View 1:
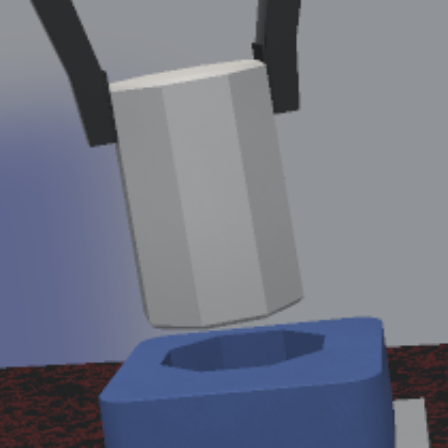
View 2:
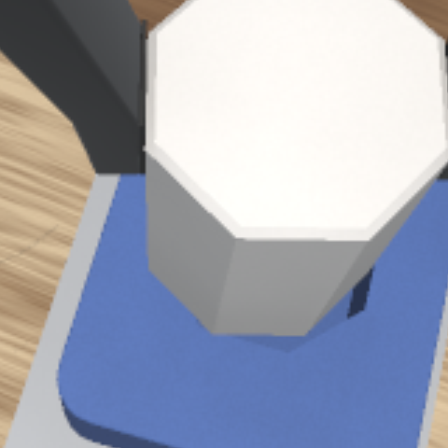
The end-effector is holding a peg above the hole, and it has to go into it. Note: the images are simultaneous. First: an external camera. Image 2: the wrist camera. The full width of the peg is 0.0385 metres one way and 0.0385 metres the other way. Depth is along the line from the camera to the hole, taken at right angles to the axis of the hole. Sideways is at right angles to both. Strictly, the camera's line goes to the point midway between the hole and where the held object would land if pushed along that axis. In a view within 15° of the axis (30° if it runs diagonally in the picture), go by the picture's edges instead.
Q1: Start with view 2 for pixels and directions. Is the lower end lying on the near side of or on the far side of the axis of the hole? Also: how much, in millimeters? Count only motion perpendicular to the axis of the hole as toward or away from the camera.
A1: near side, 3.4 mm
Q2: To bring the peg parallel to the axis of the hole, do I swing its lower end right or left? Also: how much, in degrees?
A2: left, 1.4°
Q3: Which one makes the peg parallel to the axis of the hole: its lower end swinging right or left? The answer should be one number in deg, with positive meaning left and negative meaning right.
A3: 1.4
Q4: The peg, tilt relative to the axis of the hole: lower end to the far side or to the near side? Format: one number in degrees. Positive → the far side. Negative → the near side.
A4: 2.3
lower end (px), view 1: (223, 309)
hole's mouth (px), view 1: (243, 349)
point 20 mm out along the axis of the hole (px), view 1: (233, 271)
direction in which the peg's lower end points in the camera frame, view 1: [0.17, 0.98, 0.05]
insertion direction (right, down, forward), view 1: [0.13, 0.99, 0.02]
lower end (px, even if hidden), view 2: (256, 229)
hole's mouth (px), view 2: (270, 238)
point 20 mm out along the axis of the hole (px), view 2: (286, 202)
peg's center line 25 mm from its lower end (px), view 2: (271, 183)
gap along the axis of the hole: 11.2 mm
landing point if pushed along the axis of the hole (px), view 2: (249, 248)
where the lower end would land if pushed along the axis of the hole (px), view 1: (229, 353)
